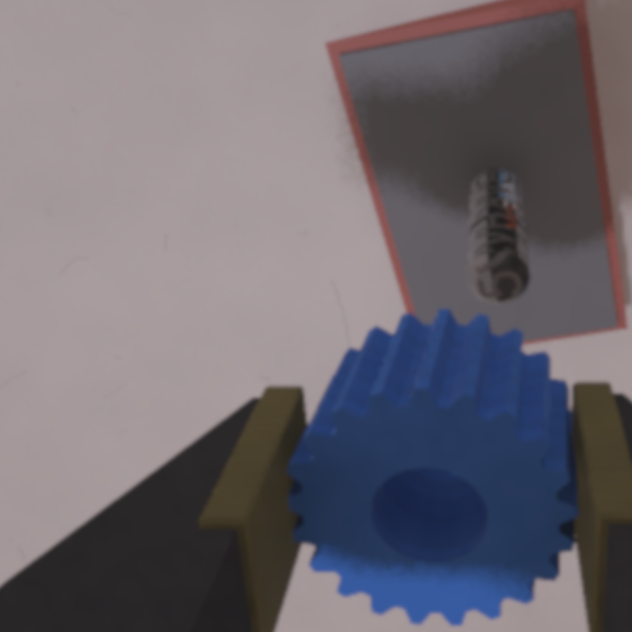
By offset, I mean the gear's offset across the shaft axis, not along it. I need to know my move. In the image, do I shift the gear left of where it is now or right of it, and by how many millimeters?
Right of it, 8 mm
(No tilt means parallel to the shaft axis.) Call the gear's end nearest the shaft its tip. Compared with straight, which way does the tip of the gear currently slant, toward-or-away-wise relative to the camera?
Away from the camera
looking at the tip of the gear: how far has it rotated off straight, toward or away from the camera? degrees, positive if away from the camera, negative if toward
+8.3°
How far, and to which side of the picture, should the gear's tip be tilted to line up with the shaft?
4.7° to the left
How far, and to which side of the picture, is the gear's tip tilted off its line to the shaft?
4.7° to the right
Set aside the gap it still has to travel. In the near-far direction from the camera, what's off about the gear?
It's too near the camera.
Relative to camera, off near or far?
Near
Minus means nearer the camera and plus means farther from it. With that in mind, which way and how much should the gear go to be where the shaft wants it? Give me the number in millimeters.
+5 mm
